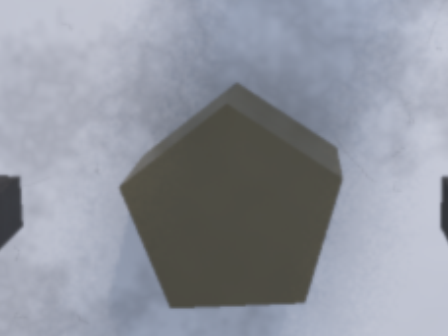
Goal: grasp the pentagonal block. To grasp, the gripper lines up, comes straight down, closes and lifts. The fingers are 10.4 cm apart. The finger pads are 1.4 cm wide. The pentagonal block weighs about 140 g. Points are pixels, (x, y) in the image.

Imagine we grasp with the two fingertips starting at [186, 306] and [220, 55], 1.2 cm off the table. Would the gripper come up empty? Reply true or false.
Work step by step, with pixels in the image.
Way in: clear.
The fingers overlap it by 2.5 cm from their tips.
Width at the pads: 7.7 cm
Once gripped, the pads press on it about 20° from head-on.
Weight: about 140 g
Center of mass: [237, 198], 1.5 cm horizontally from the middle of where it's gripped
The pads can hold that.
Answer: false
